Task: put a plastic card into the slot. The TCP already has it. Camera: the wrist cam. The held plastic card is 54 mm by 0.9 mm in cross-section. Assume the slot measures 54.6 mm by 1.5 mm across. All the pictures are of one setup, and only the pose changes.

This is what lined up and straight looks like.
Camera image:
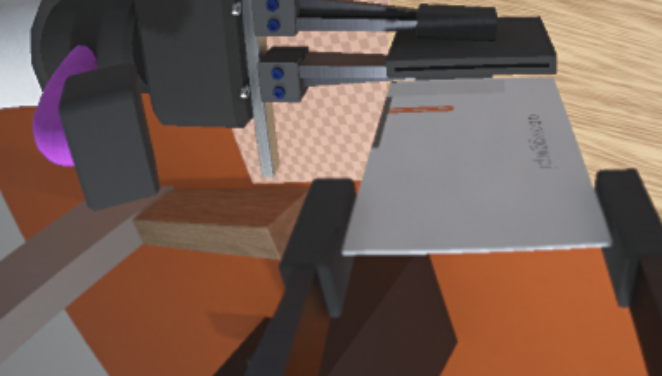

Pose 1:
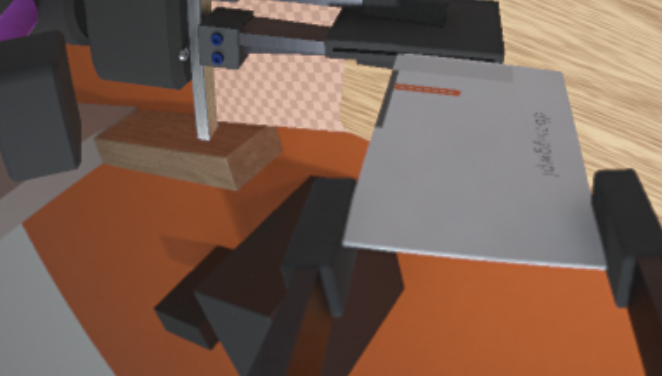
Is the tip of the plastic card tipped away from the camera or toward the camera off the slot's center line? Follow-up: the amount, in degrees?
Away, 0.1 deg
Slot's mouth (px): (413, 54)

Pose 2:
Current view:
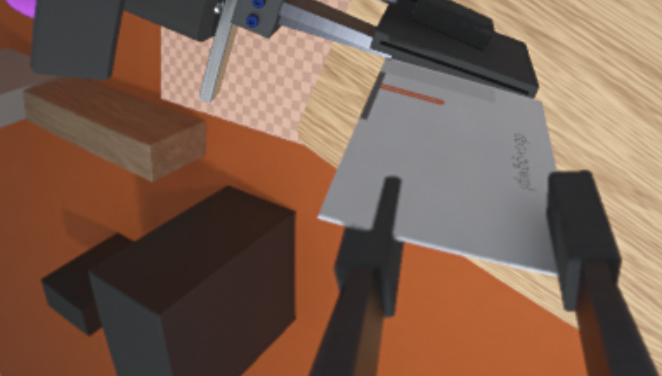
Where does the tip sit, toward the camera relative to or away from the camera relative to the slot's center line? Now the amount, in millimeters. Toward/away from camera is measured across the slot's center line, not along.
Away, 1.2 mm
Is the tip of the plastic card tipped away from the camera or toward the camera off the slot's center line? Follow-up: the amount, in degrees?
Toward, 0.5 deg
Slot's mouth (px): (455, 67)

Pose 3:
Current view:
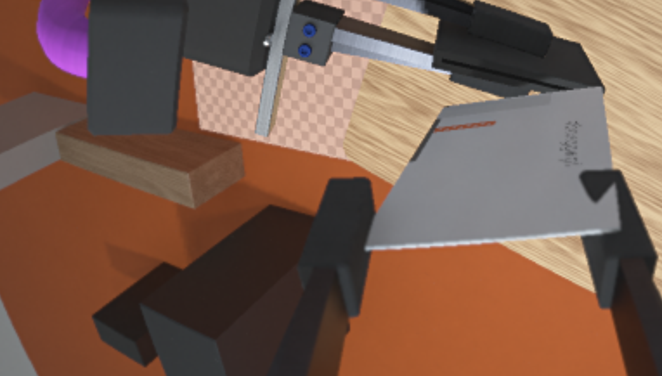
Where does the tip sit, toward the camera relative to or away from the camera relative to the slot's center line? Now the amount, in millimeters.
Away, 4.7 mm
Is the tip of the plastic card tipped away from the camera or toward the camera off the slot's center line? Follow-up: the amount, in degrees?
Away, 7.7 deg
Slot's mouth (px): (520, 78)

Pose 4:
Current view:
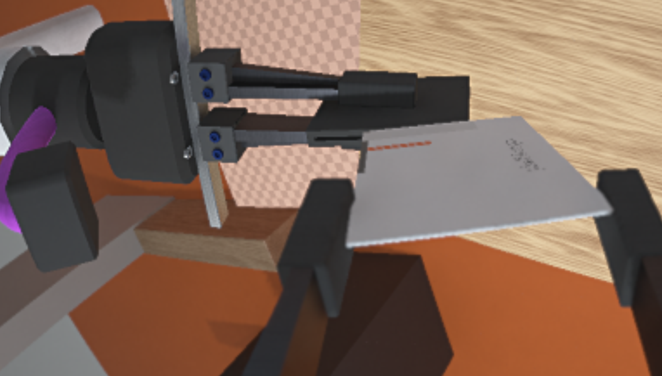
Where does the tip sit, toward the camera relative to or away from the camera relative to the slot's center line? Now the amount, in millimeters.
Toward, 13.8 mm
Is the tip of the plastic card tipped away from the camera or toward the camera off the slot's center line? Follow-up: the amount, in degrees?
Away, 14.5 deg
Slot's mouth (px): (385, 137)

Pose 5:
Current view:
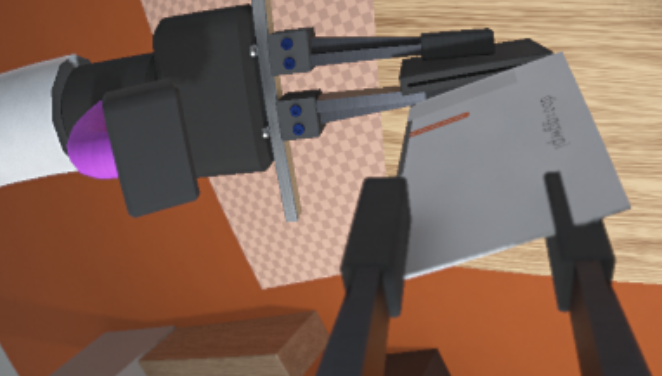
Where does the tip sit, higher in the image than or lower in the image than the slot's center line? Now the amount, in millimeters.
Higher, 2.9 mm
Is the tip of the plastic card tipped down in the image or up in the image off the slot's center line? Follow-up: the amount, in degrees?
Up, 12.3 deg
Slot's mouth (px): (478, 73)

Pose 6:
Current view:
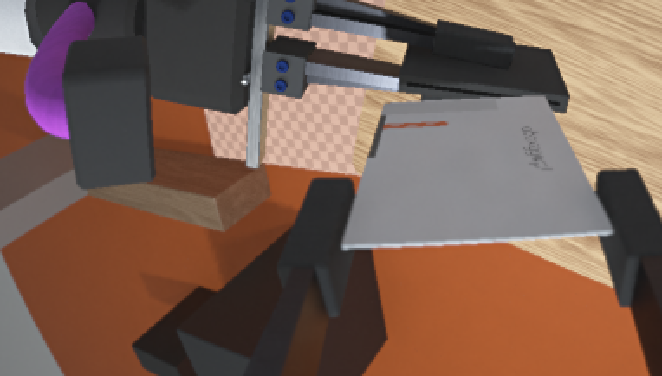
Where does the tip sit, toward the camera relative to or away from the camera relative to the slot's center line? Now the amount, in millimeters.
Toward, 1.0 mm
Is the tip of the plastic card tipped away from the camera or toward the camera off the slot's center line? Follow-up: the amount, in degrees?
Away, 6.2 deg
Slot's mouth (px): (484, 93)

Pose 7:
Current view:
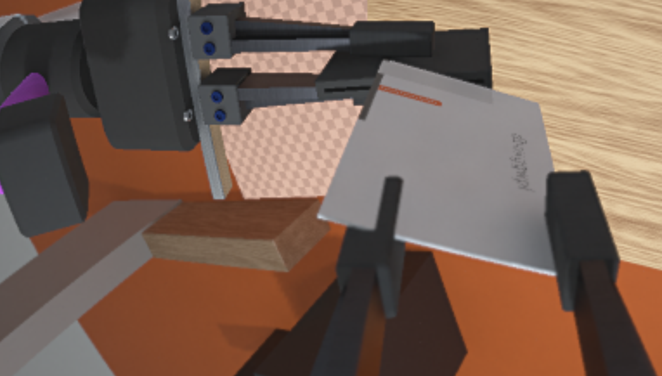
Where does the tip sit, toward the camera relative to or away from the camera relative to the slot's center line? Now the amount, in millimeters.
Toward, 5.2 mm
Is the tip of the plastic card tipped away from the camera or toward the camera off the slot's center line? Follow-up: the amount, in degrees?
Toward, 0.4 deg
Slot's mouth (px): (402, 85)
